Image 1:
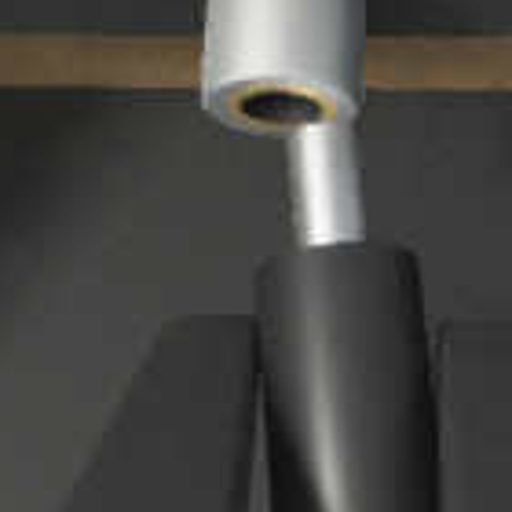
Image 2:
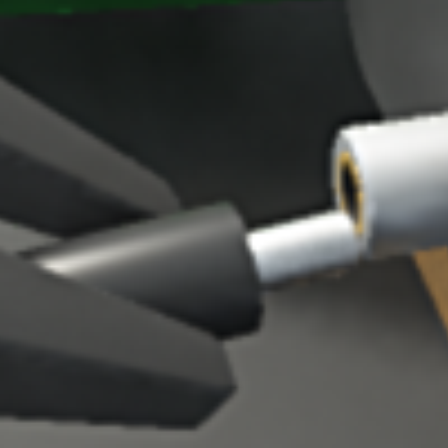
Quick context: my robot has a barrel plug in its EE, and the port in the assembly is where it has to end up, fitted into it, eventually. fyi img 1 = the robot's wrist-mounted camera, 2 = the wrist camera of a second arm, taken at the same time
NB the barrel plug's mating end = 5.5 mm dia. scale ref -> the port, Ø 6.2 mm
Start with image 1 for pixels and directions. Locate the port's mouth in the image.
(281, 107)
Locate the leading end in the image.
(322, 127)
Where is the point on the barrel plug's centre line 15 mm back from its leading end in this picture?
(341, 325)
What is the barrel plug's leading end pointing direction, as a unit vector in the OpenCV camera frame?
[-0.09, -0.86, 0.49]
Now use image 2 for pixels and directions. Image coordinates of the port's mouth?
(350, 195)
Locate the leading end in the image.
(354, 239)
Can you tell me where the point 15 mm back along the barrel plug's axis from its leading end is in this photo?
(196, 278)
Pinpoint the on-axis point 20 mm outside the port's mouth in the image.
(131, 228)
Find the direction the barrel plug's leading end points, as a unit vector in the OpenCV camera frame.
[0.93, -0.21, 0.30]
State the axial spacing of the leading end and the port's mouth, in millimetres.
0
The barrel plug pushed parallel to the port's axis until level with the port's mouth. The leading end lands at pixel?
(358, 238)
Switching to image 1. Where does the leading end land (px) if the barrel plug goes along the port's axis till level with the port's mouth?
(323, 122)
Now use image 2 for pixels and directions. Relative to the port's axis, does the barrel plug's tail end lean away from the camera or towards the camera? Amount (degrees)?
5° towards
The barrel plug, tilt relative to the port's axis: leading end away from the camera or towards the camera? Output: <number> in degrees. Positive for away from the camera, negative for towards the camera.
5
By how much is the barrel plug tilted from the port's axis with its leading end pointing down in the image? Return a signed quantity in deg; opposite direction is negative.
-5
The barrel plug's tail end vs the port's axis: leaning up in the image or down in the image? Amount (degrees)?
5° down
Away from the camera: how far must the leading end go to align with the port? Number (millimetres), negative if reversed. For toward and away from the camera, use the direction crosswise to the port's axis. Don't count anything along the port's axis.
0
